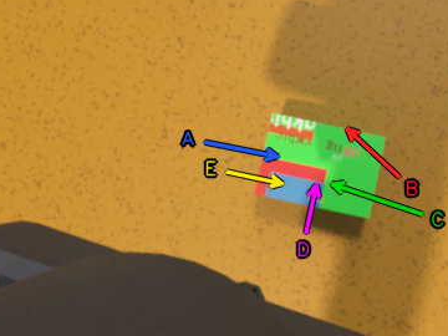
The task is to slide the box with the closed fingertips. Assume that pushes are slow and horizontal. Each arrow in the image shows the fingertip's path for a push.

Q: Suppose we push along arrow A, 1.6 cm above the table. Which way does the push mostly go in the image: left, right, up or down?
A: right

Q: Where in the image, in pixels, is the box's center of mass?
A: (321, 165)

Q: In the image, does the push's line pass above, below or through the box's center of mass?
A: Through it

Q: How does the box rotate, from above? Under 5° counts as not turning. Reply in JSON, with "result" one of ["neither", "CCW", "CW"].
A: {"result": "neither"}
